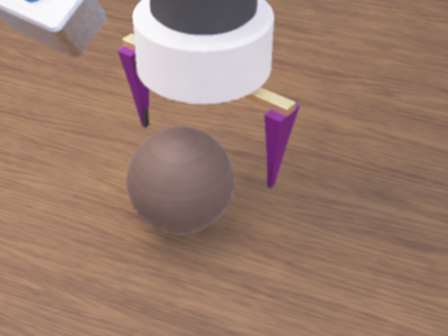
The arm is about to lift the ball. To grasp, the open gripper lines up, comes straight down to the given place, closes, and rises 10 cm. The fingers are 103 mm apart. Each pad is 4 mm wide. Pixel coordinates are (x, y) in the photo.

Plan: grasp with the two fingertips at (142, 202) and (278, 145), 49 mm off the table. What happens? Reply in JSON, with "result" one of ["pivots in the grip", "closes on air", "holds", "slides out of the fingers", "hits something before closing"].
{"result": "slides out of the fingers"}
